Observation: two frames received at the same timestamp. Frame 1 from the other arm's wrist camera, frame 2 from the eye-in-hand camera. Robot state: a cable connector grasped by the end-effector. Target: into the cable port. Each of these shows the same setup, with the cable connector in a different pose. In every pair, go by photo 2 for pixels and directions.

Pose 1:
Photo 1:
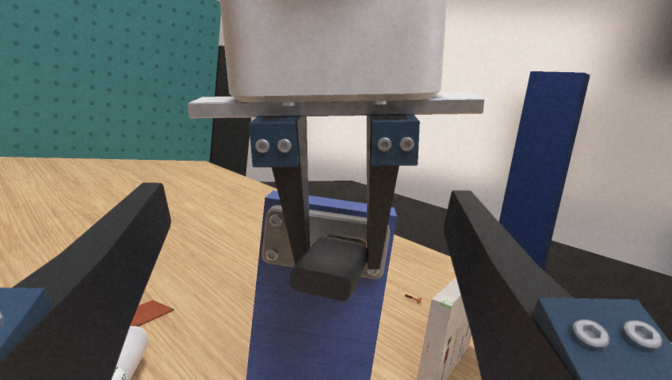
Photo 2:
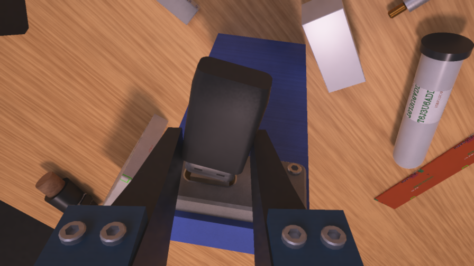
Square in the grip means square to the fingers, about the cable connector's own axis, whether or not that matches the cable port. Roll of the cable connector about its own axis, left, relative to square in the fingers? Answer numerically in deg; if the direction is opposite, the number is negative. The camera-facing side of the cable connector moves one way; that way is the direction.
9
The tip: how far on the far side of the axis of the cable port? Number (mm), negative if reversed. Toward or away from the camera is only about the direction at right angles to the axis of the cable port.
-0.1
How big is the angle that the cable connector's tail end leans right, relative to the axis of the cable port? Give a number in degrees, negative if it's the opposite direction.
9
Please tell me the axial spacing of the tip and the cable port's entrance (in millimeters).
3.7 mm

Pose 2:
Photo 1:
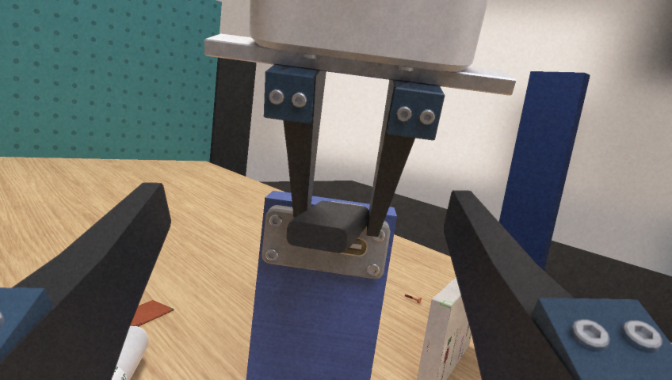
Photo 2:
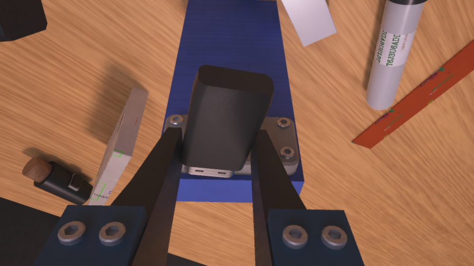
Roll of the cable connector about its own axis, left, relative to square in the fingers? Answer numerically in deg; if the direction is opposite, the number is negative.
-3
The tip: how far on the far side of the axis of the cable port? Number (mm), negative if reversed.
-17.6
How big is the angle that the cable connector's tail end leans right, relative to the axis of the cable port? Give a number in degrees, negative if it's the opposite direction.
11
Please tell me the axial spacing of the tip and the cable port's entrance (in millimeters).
2.1 mm

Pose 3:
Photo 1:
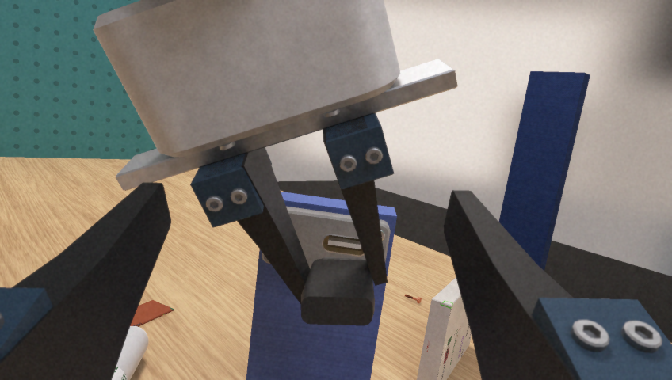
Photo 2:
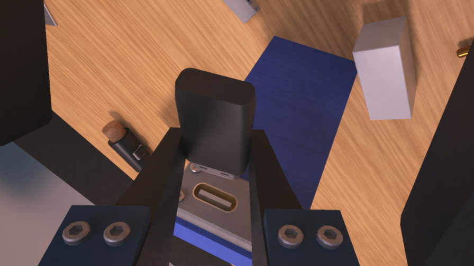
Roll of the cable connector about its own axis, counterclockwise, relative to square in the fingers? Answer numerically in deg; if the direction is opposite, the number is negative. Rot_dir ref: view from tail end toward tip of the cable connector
-18
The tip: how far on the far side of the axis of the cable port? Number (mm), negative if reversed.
1.7
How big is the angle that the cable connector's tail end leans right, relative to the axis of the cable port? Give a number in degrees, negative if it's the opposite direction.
-1
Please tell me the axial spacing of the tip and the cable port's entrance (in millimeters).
24.1 mm

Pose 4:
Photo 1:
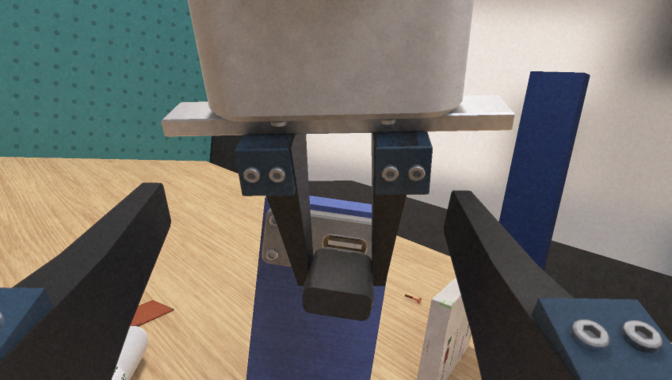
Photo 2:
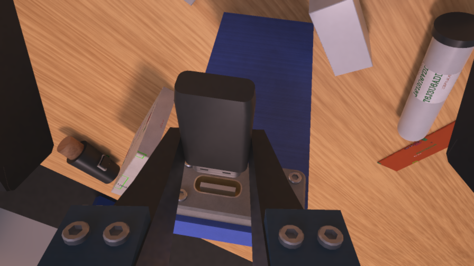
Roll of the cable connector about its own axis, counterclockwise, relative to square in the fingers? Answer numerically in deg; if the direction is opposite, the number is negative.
-9
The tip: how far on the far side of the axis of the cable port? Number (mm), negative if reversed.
0.0
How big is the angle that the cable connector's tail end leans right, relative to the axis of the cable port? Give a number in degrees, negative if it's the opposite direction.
0
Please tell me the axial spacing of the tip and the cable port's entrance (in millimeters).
17.9 mm

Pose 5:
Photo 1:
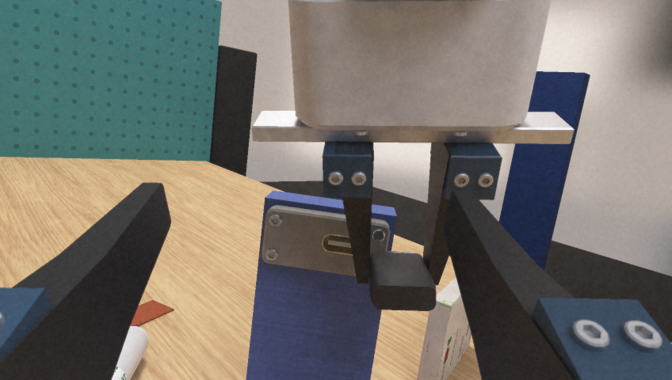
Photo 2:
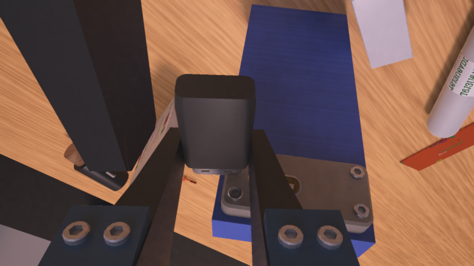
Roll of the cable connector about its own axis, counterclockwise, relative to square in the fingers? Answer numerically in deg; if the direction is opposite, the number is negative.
0
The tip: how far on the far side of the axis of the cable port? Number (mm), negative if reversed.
2.1
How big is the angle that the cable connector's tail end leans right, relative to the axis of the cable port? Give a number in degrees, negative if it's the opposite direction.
0
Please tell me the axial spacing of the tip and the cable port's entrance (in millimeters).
3.7 mm
